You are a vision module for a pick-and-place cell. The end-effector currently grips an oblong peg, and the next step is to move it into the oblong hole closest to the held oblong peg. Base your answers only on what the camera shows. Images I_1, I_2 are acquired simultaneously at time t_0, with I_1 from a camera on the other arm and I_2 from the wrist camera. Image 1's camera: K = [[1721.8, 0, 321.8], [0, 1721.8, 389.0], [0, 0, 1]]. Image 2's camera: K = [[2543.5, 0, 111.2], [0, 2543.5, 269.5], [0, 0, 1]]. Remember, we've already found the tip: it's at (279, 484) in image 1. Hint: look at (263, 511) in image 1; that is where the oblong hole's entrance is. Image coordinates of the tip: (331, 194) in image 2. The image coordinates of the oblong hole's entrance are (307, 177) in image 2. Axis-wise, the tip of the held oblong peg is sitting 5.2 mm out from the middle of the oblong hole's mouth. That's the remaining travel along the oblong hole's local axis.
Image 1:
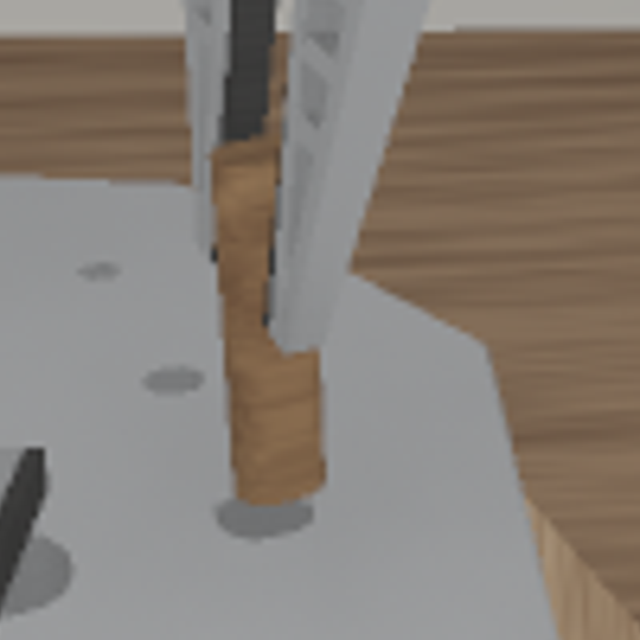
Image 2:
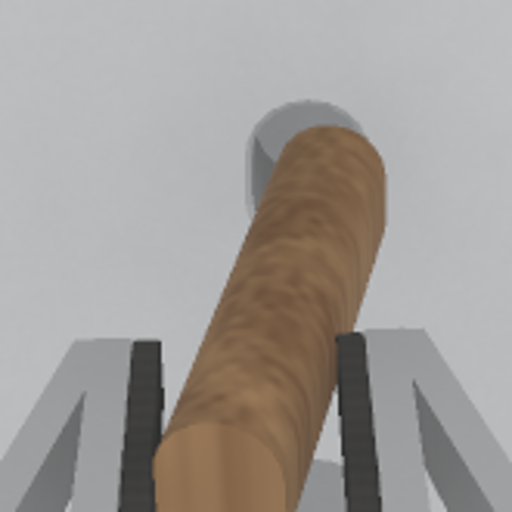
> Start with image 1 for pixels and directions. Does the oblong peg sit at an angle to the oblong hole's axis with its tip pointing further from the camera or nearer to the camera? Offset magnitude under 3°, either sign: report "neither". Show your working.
Tip at (279, 484)
30 mm back along its center line: (266, 251)
If it were straight, that would be at (299, 268)
The difference has a component of 17.5 px further from the camera
At about 4.7 px/mm, that's 17.5 / 4.7 = 3.7 mm
Its back end leans asin(3.7 / 30) = 7° that way, so its tip points nearer to the camera
Final answer: Nearer
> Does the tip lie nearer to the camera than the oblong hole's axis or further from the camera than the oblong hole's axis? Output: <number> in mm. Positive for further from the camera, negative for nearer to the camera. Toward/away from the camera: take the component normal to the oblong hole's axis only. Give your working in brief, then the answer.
Image 1: tip at (279, 484), oblong hole at (263, 511)
Image 2: tip at (331, 194), oblong hole at (307, 177)
Let g be the gap along the axis, d the offset away from image 1's camera, and s the offset to the right in image 1
s ≈ 1.6 mm
In image 1 it looks 3.3 mm out along the axis: 0.77 g + 0.63 d = 3.3
In image 2 it looks 1.8 mm across the axis (right is positive): -0.88 d + 0.47 s = 1.8
Solving: g = 5.3 mm, d = -1.2 mm
Final answer: -1.2
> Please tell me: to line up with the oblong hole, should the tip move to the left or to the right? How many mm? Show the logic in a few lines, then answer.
Tip at (279, 484), oblong hole at (263, 511)
Gap along the axis ≈ 5.2 mm
Pushed straight in, it lands at (276, 518)
Its miss has a component of 13.6 px to the right
Scale that way ≈ 8.3 px/mm
Offset = 13.6 / 8.3 = 1.6 mm
Final answer: 1.6 mm left
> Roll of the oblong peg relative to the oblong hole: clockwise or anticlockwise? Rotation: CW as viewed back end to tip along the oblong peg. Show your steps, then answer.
Across its tip, its midline runs from (237, 497) to (321, 472)
Matched to the oblong hole, that would run from (236, 496) to (322, 472)
So it's rolled about 2° anticlockwise
Final answer: Anticlockwise
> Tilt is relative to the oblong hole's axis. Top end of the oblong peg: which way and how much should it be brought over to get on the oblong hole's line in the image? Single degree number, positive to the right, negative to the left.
7°
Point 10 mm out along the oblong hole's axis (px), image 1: (269, 445)
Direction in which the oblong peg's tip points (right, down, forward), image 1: [0.04, 0.88, 0.47]
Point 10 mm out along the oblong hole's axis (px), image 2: (307, 232)
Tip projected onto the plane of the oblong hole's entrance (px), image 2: (331, 166)
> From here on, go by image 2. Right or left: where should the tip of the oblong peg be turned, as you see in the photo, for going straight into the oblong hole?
left
